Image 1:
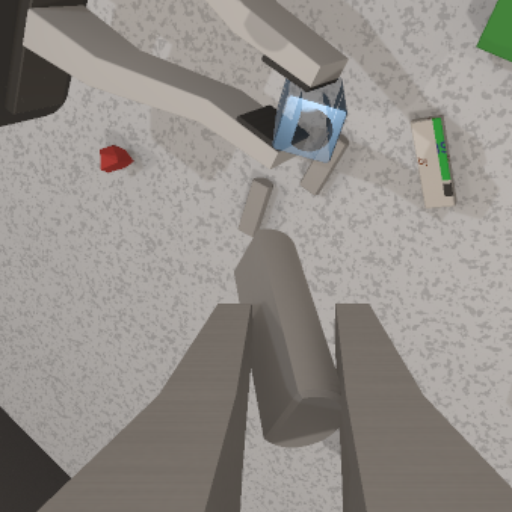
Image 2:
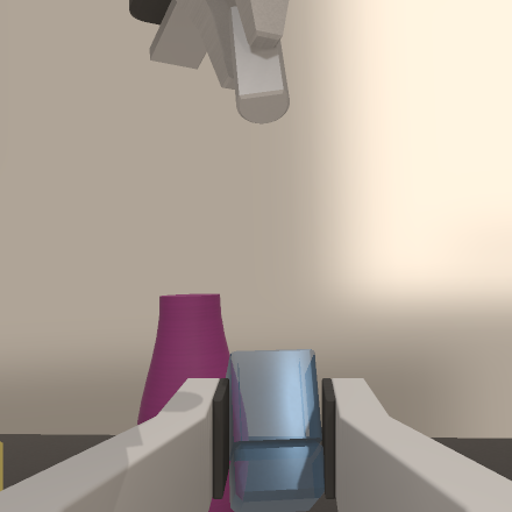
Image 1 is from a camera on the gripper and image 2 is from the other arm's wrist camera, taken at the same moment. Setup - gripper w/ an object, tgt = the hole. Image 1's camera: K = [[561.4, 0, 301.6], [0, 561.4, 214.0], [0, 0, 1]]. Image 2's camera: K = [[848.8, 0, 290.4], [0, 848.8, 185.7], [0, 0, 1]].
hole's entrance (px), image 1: [309, 130]
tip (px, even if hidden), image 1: [262, 253]
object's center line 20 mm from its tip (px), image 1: [282, 333]
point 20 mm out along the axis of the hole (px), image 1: [309, 163]
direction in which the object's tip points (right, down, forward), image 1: [-0.21, -0.58, 0.79]
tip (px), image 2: [263, 105]
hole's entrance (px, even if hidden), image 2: [268, 363]
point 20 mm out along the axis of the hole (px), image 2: [263, 274]
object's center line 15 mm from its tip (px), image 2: [258, 65]
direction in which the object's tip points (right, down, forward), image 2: [0.10, 0.73, -0.68]
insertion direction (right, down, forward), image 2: [0.07, 0.87, -0.49]
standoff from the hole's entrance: 59.0 mm
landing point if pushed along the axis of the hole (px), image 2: [279, 348]
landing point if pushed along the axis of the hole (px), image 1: [276, 125]
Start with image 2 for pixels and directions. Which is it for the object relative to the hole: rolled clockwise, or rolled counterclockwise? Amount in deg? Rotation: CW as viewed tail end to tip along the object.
11° clockwise
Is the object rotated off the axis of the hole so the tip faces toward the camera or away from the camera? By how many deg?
13° toward
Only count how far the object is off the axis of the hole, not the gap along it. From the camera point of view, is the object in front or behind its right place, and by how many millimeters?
In front, 8.7 mm
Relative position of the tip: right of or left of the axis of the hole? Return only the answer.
right
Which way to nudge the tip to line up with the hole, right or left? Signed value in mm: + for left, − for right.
2.4
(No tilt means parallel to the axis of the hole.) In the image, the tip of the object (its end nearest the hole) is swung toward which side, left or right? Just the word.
right
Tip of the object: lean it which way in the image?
Left
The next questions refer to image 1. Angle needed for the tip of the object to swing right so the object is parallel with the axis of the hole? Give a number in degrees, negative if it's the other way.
13
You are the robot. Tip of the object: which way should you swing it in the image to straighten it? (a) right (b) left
a
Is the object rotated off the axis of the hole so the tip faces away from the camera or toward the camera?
toward
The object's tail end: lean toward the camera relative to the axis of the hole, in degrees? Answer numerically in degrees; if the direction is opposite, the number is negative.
-3
